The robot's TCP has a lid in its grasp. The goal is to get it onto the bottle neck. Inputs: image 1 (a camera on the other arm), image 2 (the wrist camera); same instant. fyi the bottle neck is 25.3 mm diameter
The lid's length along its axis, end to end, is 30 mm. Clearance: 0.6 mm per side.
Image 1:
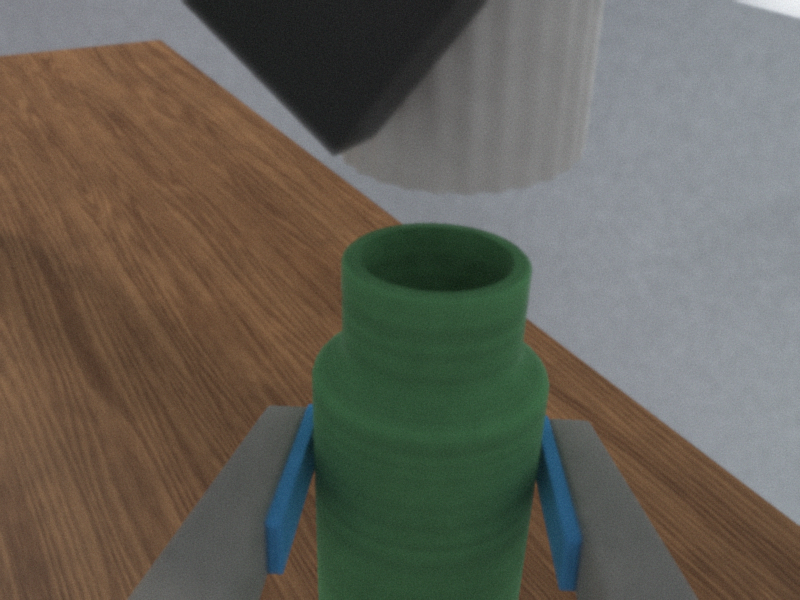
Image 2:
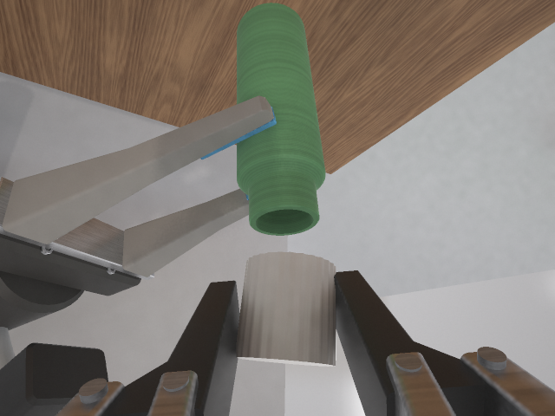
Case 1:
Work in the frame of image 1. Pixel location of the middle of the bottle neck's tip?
(436, 256)
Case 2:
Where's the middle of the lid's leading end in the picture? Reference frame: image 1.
(459, 138)
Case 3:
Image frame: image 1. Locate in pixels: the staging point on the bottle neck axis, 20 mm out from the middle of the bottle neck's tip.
(445, 105)
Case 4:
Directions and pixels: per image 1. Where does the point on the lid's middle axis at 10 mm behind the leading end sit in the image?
(461, 57)
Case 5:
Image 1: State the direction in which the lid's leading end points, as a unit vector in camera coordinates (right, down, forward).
[0.02, 0.82, 0.57]
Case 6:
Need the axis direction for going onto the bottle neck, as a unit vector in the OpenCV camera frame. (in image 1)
[-0.03, 0.89, 0.46]
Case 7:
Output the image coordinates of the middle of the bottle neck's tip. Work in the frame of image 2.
(284, 222)
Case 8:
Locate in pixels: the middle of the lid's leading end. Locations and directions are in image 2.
(290, 266)
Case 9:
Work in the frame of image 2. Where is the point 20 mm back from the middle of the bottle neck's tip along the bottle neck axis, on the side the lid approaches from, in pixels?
(288, 277)
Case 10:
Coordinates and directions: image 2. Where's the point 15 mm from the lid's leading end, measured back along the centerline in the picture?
(287, 311)
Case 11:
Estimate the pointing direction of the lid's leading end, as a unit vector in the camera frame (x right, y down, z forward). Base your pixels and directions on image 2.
[0.08, -0.89, 0.44]
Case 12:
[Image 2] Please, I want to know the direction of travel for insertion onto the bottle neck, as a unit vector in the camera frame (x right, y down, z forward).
[-0.06, -0.89, 0.46]
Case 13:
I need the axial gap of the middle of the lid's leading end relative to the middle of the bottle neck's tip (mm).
15.9
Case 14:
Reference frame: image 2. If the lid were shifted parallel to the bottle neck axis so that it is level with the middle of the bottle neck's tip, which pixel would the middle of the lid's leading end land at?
(287, 224)
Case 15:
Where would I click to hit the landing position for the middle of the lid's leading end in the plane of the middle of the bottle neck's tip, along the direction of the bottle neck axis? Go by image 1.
(451, 256)
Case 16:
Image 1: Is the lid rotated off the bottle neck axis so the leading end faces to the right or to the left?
right
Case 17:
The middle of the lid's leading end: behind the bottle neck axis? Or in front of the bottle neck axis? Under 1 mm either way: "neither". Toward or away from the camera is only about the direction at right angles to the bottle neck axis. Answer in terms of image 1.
neither
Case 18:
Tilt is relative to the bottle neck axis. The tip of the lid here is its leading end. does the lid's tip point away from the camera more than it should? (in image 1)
yes
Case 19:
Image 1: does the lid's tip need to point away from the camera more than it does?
no
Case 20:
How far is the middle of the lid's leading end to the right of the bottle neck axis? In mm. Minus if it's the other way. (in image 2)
1.0
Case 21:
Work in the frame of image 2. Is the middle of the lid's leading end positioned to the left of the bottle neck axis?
no
